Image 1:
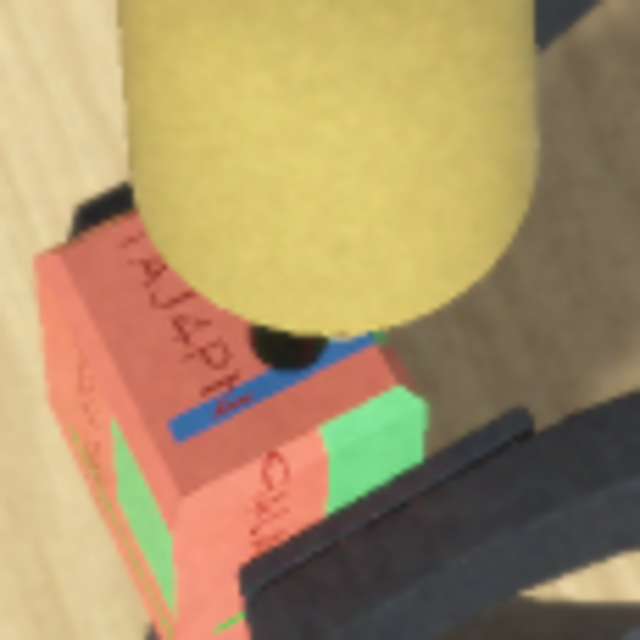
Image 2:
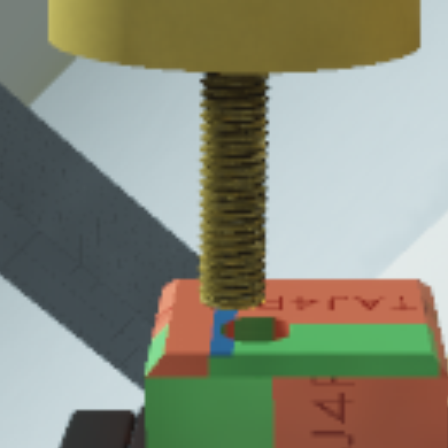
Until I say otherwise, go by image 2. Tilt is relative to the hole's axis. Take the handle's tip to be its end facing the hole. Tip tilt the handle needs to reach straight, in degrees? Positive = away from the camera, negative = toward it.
+2°
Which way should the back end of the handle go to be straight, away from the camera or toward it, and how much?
Toward the camera, 2 degrees.
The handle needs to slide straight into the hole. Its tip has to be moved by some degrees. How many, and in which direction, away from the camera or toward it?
2 degrees, away from the camera.
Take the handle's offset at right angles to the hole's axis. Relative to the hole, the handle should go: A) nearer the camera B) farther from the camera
B
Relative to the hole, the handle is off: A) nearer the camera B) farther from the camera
A
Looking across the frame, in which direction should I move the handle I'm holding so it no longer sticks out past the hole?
To the right.
